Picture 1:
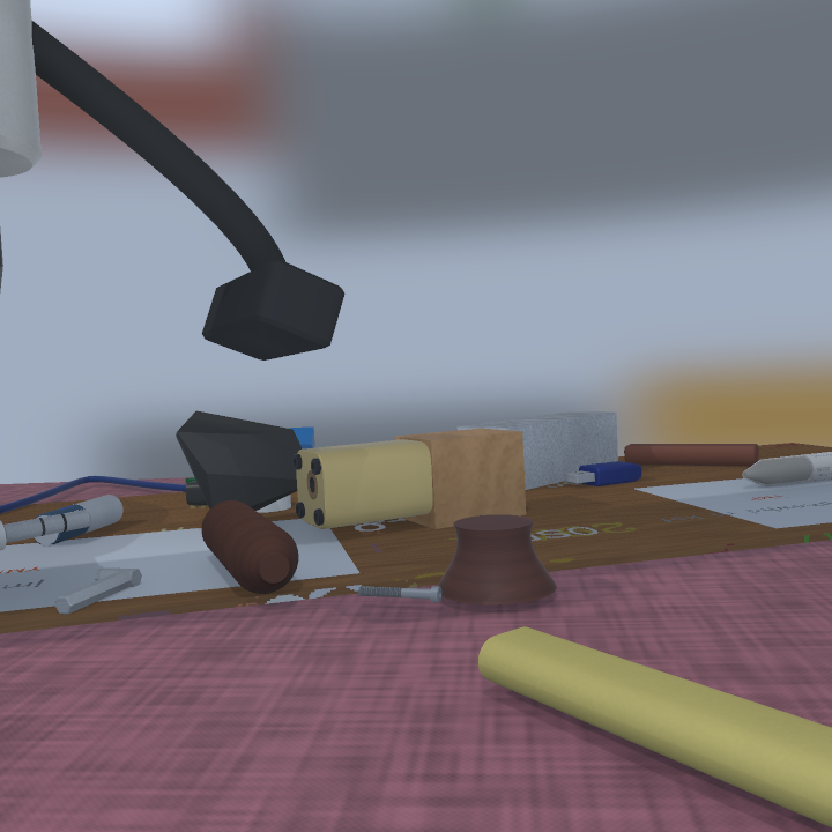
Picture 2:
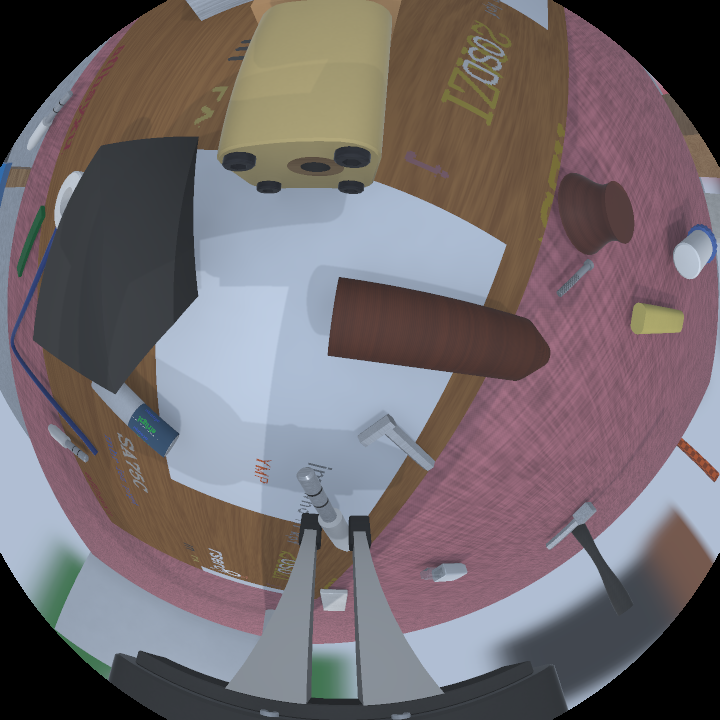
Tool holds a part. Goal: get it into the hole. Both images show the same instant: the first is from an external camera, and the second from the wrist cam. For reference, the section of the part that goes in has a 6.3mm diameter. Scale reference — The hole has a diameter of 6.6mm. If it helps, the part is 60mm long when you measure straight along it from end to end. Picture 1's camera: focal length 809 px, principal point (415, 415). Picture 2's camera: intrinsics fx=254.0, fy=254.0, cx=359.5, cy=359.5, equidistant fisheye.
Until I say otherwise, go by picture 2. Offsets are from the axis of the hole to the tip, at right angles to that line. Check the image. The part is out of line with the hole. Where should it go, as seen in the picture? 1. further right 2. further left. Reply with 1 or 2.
1
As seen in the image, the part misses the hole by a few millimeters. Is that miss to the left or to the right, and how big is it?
To the left, 1 mm
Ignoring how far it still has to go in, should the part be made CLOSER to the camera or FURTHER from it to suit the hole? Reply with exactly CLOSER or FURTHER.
CLOSER
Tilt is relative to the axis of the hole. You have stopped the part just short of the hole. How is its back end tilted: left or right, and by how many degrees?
Right, 17°
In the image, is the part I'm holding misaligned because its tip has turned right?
No
